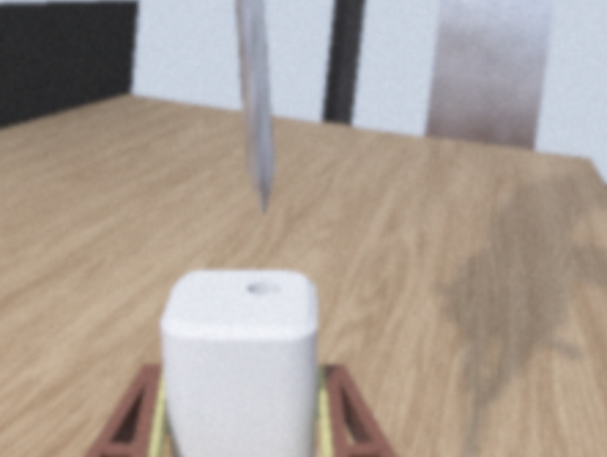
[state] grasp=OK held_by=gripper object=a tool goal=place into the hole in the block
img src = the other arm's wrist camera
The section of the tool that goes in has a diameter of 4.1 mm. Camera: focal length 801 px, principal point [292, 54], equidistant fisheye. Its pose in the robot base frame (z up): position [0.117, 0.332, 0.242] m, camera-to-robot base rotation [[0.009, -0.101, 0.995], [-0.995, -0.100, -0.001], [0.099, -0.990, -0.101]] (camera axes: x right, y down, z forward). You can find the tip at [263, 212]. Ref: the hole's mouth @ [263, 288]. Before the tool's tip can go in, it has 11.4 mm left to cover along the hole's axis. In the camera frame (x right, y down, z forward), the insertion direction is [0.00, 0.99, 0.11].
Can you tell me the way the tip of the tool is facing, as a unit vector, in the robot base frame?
[-0.10, -0.16, -0.98]
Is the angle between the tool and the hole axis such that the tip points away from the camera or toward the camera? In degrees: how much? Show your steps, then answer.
If it were straight, the tool would be seen about 72° from end-on
It's seen about 79° from end-on
Its rear end leans 79 - 72 = 7° away from the camera, so its tip points toward the camera
Answer: toward, 7°
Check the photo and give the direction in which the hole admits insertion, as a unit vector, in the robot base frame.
[0.01, -0.10, -1.00]
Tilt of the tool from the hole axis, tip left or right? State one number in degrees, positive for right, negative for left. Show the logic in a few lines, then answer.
Tip at [263, 212]
20 mm back along its center line: [254, 69]
If it were straight, that would be at [262, 70]
The difference has a component of 8.9 px left
At about 7.35 px/mm, that's 8.9 / 7.35 = 1.2 mm
Its rear end leans asin(1.2 / 20) = 3° that way, so its tip points right
Answer: 3
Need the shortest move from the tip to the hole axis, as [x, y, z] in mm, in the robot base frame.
[-0.2, 0.2, 0.0]
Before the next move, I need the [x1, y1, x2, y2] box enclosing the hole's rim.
[246, 282, 280, 295]
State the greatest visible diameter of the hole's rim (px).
34 px
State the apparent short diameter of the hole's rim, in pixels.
13 px
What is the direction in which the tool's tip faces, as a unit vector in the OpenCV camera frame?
[0.06, 1.00, 0.00]
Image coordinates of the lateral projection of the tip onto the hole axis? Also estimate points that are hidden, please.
[262, 213]
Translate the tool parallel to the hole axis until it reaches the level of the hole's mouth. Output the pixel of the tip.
[264, 288]
